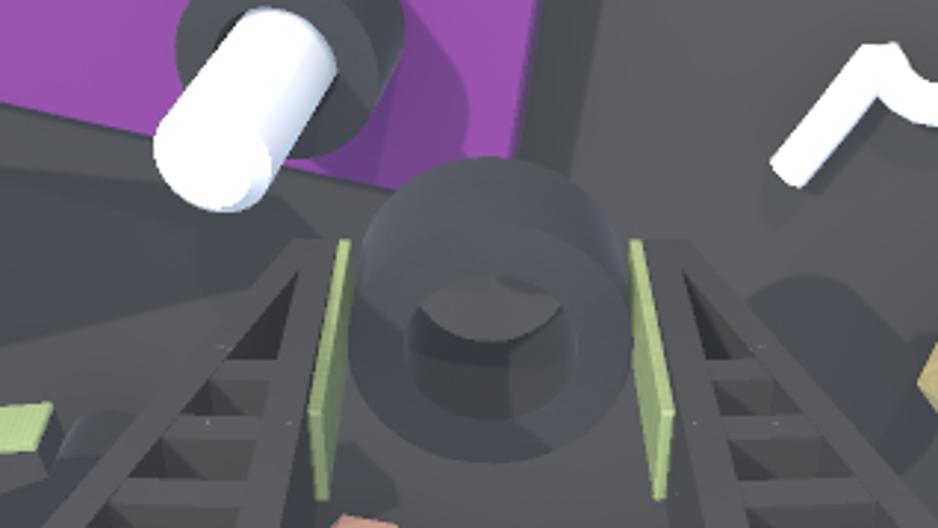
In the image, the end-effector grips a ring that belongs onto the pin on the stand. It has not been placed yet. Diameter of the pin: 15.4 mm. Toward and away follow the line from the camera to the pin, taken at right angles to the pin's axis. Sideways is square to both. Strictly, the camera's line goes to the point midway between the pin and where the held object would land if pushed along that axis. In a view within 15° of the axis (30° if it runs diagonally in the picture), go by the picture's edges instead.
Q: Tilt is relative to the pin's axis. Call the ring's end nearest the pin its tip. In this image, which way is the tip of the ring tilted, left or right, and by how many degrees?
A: Left, 7 degrees
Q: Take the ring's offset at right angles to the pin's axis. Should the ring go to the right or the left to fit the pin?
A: It should go to the left.
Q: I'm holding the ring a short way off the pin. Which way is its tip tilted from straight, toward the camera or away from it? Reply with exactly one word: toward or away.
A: away
